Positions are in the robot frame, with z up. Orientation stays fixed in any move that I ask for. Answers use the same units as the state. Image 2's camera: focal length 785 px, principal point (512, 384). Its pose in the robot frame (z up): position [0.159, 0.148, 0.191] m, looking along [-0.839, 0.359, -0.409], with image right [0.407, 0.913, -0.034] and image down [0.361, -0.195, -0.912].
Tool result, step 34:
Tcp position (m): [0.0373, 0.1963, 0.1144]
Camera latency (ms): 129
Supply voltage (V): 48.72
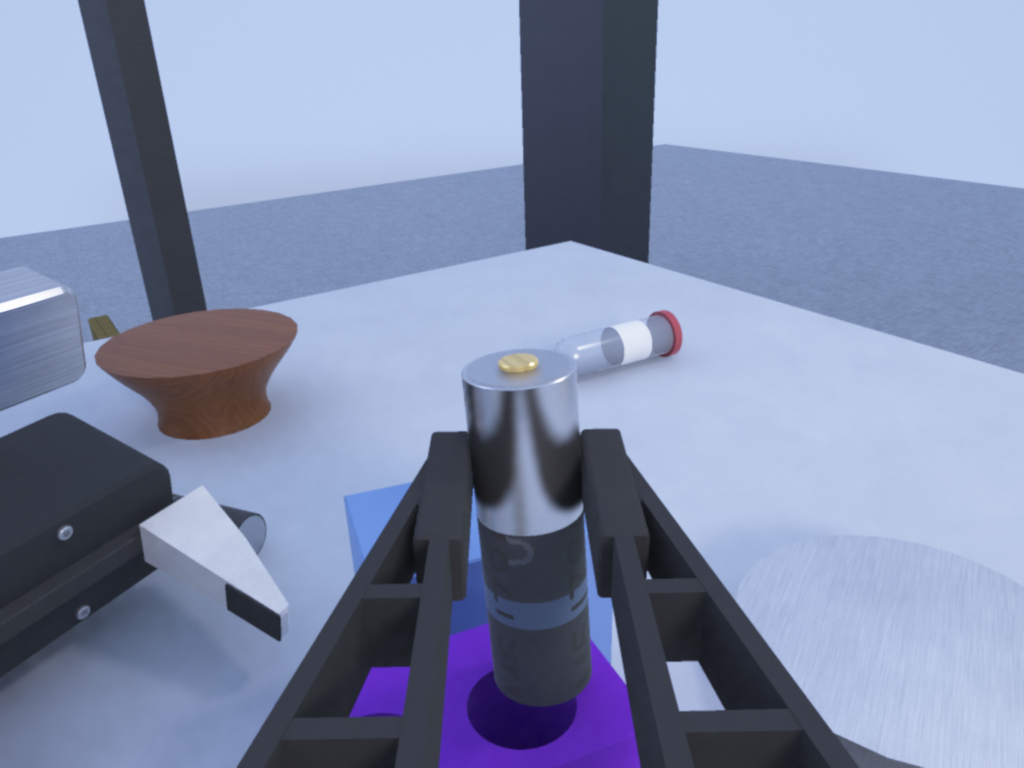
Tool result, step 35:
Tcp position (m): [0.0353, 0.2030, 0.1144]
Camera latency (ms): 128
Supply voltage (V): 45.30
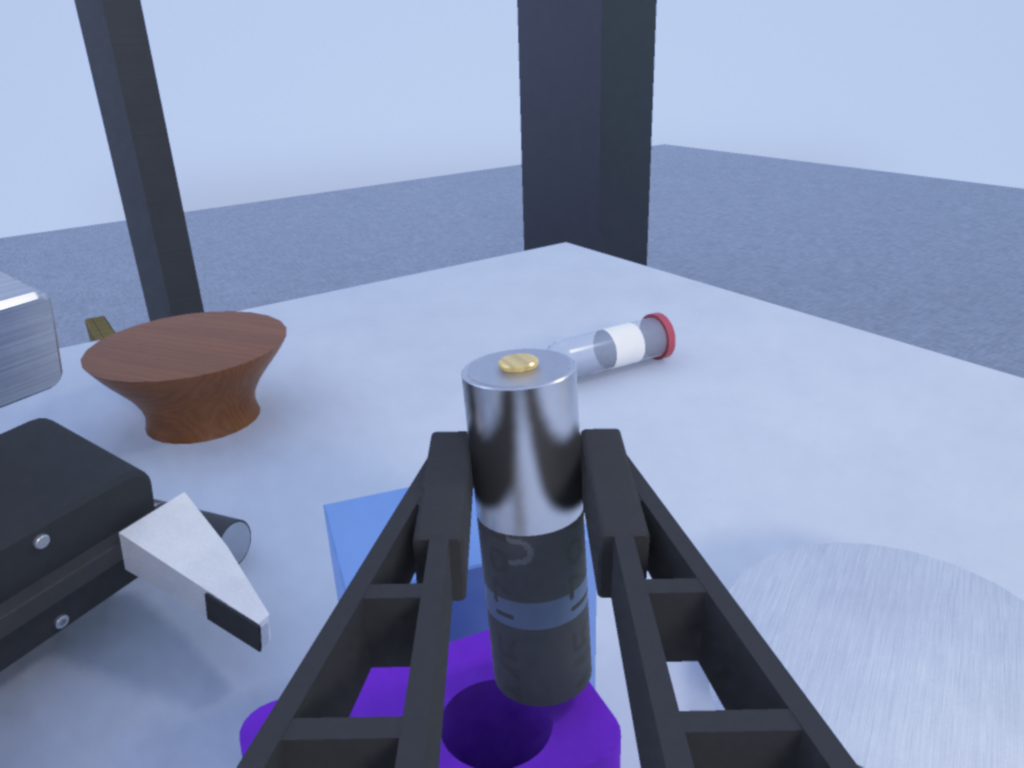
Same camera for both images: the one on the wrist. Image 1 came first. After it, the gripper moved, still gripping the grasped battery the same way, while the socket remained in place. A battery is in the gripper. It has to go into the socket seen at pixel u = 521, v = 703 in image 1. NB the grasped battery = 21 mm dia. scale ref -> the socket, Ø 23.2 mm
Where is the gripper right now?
[0.0353, 0.2030, 0.1144]

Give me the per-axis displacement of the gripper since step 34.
[-0.0020, 0.0067, 0.0000]
